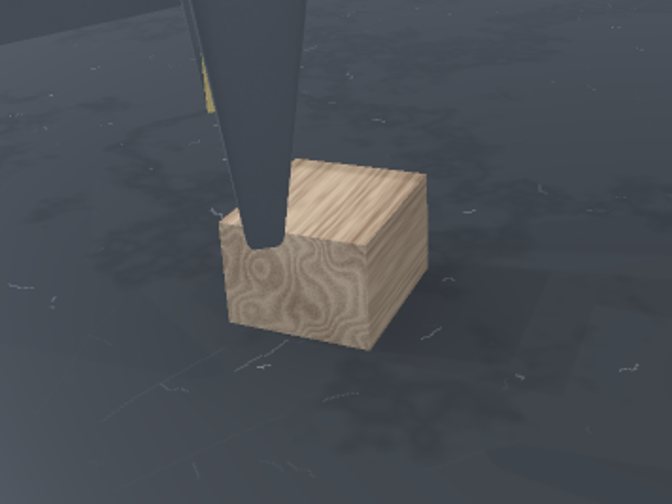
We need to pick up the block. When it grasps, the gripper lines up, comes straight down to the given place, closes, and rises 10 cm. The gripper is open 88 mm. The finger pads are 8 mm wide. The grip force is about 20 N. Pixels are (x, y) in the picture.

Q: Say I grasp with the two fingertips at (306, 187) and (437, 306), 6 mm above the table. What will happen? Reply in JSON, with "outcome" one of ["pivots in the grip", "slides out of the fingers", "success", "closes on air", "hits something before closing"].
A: {"outcome": "slides out of the fingers"}
